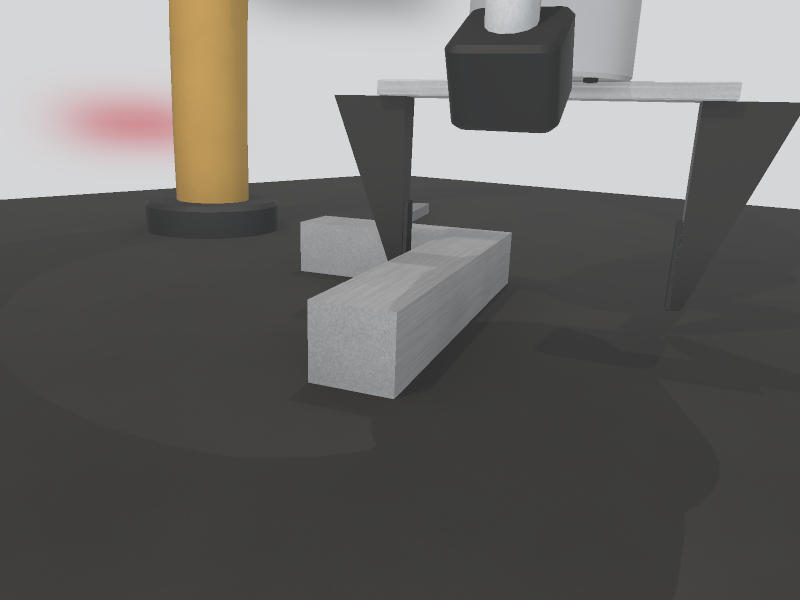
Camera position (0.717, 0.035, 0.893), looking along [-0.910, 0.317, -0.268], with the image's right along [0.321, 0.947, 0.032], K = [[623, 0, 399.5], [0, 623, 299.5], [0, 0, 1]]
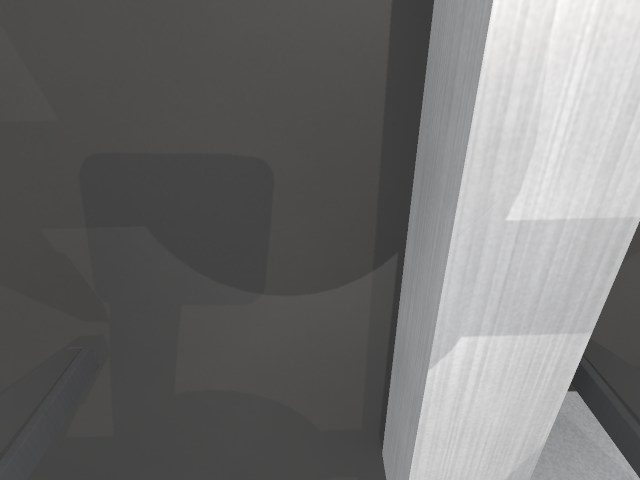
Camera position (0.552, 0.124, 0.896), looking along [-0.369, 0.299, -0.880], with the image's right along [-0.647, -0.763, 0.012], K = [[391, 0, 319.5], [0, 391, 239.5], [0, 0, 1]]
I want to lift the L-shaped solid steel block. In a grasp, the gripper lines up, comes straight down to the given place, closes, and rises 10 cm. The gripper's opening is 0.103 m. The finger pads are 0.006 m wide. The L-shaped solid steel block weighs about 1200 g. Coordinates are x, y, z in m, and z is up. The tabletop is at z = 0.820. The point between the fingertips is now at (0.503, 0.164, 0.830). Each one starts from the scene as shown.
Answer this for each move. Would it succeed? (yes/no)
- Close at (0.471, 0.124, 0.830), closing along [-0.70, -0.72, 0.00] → yes
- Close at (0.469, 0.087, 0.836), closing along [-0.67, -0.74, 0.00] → no
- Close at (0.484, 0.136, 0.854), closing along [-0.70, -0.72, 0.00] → no
